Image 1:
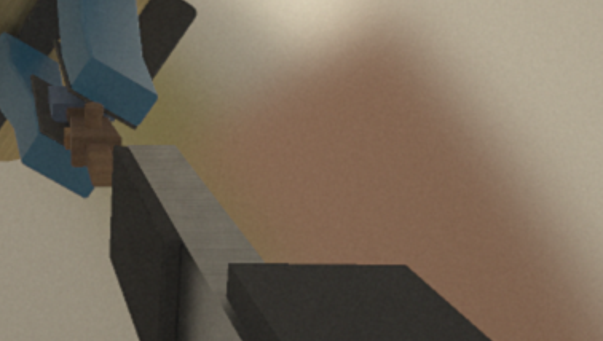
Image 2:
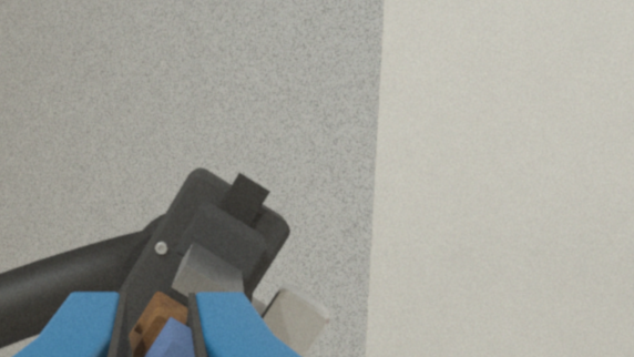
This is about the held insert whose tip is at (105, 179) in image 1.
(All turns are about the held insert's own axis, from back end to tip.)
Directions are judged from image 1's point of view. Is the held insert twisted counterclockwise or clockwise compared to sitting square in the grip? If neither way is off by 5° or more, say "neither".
counterclockwise
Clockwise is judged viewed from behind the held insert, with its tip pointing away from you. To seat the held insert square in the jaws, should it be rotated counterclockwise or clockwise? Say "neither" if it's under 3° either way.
counterclockwise
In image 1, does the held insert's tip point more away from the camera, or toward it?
toward
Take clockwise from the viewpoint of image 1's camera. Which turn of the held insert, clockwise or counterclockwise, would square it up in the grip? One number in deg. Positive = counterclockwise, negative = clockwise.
-32
